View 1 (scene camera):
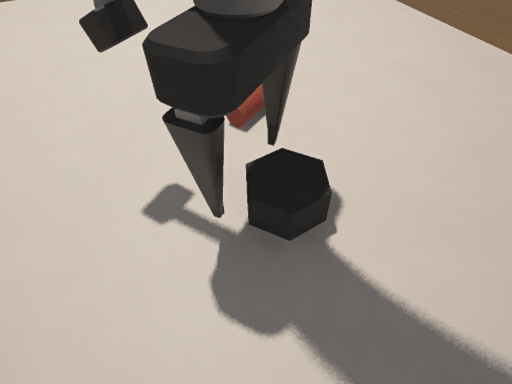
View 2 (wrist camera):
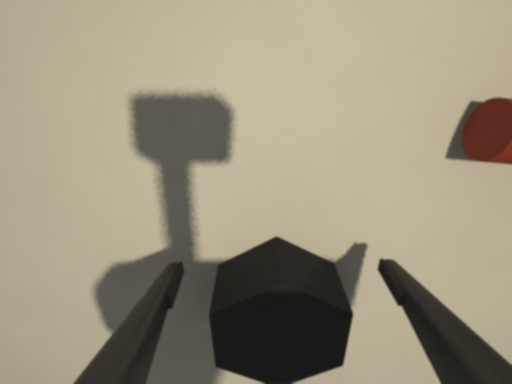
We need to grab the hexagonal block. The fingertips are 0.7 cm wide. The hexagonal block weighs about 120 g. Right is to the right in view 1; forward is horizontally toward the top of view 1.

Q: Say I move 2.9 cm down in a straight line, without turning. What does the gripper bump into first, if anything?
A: The table
